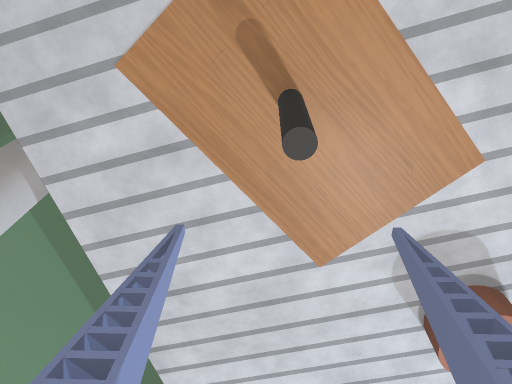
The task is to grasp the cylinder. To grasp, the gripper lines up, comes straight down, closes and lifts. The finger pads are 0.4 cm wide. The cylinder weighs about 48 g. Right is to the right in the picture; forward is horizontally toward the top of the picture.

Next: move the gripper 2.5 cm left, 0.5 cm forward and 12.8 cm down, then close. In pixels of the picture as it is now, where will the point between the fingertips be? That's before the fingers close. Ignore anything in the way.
[245, 128]

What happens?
A finger hits the cylinder on the way in.
